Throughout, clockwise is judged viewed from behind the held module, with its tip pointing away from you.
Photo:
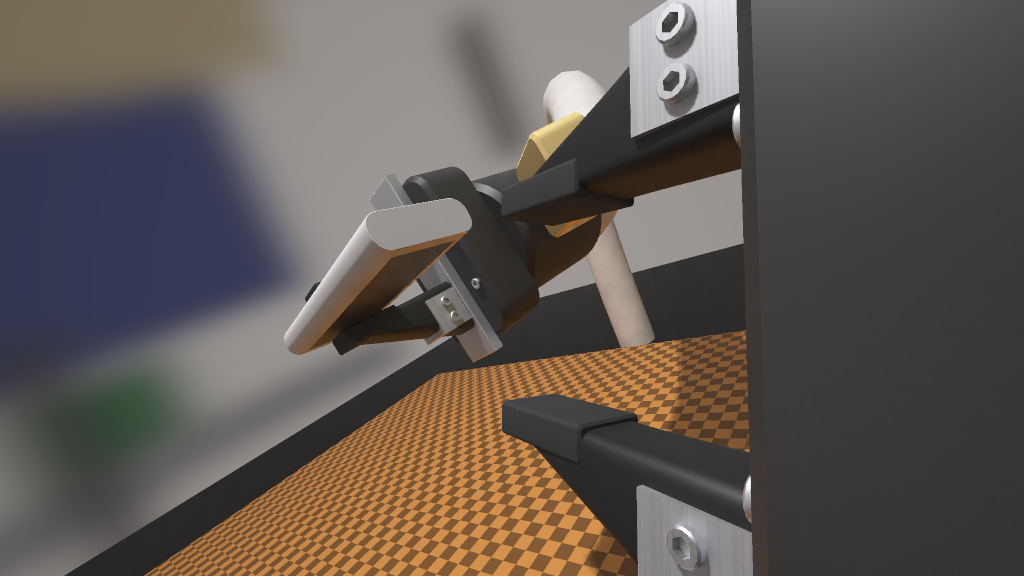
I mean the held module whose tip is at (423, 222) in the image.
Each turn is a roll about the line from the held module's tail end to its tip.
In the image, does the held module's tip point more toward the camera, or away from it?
Toward

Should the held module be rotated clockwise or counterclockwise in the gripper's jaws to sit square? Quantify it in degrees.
Clockwise, 6.2°
